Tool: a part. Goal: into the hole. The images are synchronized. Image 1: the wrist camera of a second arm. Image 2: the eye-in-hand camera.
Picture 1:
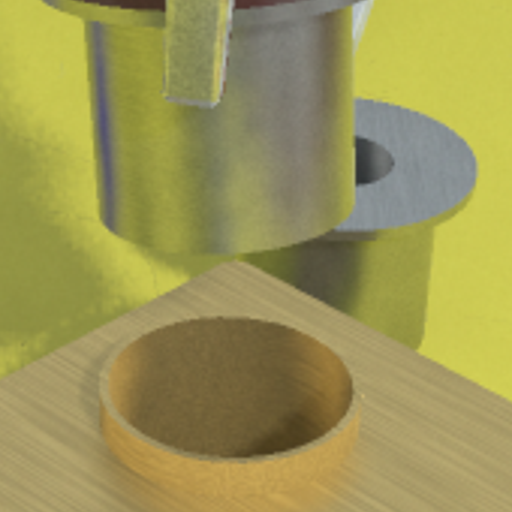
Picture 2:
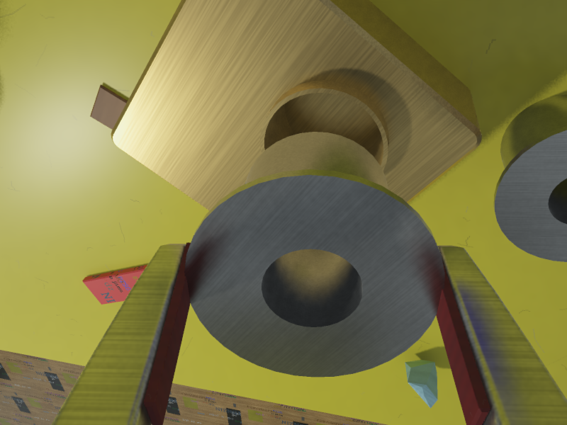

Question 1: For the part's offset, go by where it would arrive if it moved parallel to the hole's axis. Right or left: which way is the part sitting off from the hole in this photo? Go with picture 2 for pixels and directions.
right

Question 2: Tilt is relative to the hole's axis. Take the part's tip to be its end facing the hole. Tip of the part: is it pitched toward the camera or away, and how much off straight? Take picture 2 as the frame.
Away, 6.9°

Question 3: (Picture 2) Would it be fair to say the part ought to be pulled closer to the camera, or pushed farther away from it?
pushed

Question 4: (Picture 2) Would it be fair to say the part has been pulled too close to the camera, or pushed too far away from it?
pulled

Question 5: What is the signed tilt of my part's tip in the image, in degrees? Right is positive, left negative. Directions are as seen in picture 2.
-6.5°

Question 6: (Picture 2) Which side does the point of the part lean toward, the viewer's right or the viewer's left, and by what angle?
The viewer's left, 6.5°
